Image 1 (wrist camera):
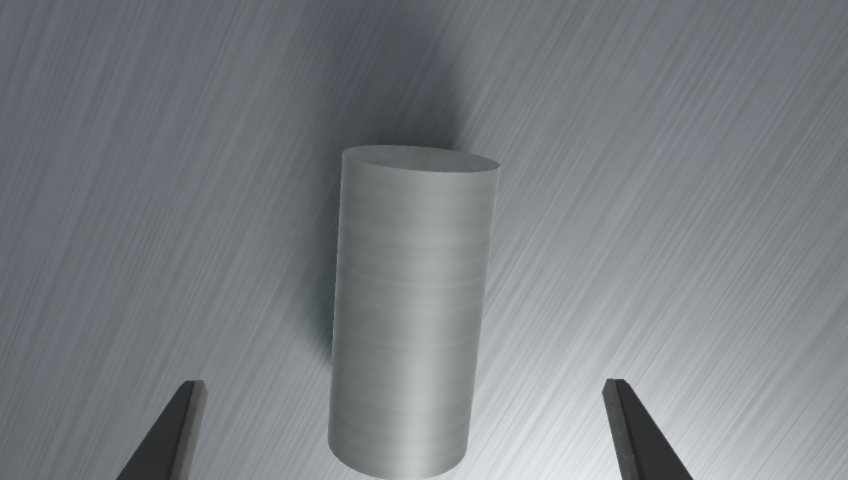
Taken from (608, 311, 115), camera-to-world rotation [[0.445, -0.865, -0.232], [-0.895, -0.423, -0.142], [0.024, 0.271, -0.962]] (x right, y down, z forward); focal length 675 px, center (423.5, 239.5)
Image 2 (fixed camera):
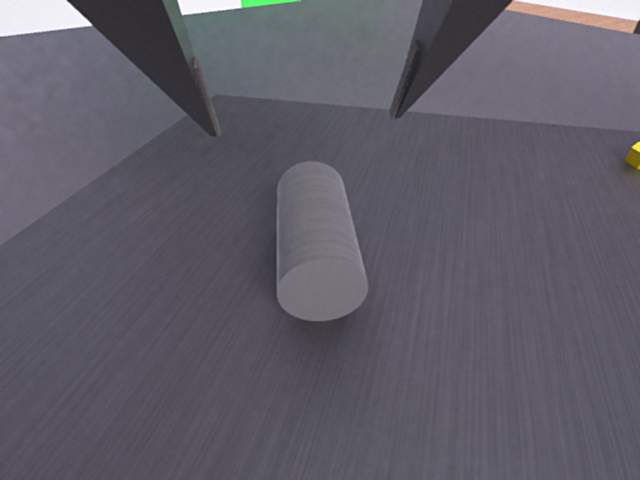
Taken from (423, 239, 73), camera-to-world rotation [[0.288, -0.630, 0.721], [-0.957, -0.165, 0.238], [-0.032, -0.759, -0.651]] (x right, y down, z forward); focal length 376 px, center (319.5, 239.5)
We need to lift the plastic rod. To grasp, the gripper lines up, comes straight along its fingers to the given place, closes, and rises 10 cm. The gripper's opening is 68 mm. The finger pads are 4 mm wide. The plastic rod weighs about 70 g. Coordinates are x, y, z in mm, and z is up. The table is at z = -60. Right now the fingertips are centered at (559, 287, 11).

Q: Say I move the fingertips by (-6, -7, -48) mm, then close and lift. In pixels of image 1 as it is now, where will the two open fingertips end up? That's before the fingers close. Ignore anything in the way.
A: (281, 323) and (559, 322)

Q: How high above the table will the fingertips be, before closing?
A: 22 mm

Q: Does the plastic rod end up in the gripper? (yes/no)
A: yes

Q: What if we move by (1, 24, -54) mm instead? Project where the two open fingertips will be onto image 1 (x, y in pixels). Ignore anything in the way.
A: (178, 236) and (459, 236)

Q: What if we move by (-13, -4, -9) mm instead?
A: (214, 429) and (573, 427)

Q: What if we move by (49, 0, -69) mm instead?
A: (356, 97) and (624, 99)

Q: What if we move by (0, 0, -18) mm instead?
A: (232, 341) and (578, 341)

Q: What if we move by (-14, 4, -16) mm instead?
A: (182, 395) and (525, 394)
